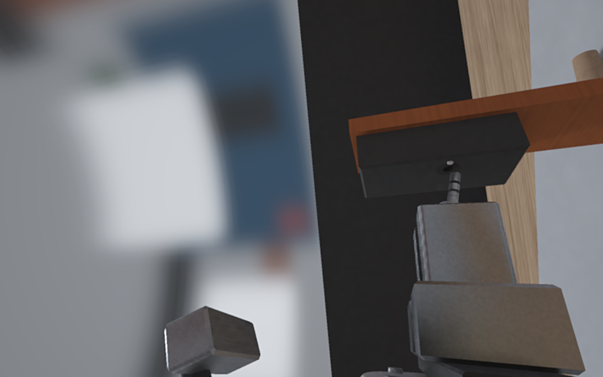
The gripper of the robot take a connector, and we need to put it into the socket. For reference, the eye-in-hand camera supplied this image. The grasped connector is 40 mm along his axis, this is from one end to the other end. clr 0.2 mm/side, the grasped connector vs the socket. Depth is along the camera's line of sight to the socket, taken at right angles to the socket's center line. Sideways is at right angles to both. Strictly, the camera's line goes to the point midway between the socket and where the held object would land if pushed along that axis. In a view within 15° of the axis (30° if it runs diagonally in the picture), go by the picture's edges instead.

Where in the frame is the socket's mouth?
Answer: x=448, y=169

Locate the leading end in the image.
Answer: x=455, y=173

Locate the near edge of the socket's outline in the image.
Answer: x=447, y=166

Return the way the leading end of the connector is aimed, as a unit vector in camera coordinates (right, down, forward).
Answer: [0.30, -0.87, 0.39]

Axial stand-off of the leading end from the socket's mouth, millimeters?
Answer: 2 mm

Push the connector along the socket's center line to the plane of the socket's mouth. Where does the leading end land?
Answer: x=454, y=168

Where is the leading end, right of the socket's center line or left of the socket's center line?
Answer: right

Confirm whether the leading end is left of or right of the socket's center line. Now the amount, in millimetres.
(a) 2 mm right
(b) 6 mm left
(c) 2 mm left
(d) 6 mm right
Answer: a

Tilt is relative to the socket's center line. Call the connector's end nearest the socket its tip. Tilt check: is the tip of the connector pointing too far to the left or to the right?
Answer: right
